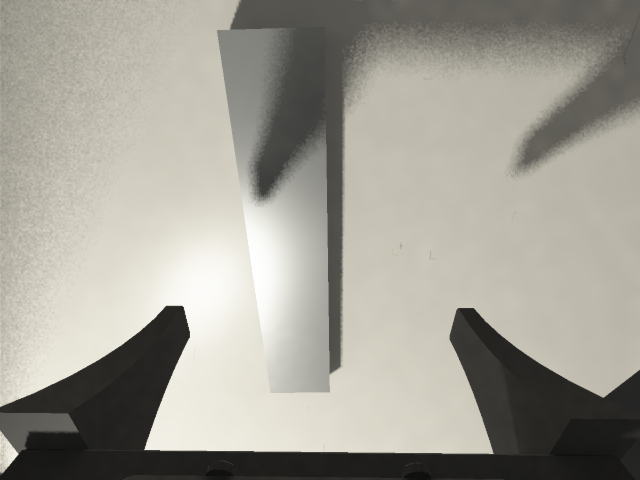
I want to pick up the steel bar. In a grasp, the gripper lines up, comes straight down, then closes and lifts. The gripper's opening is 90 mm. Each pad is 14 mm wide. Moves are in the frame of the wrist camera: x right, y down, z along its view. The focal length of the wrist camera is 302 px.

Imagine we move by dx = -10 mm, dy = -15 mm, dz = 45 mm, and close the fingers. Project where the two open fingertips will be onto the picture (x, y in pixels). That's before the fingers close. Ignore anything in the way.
(208, 264) and (392, 266)

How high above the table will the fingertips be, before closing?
7 mm

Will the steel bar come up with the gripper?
Yes
